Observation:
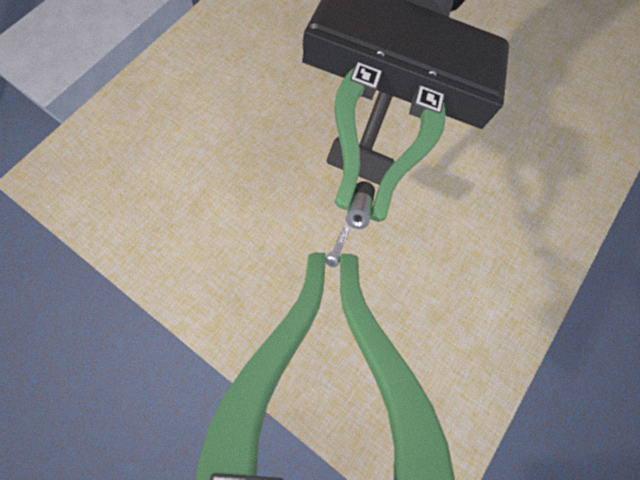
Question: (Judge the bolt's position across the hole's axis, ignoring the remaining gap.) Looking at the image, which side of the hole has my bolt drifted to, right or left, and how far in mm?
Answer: Left, 4.3 mm
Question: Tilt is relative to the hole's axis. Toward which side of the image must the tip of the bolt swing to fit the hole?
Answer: Left
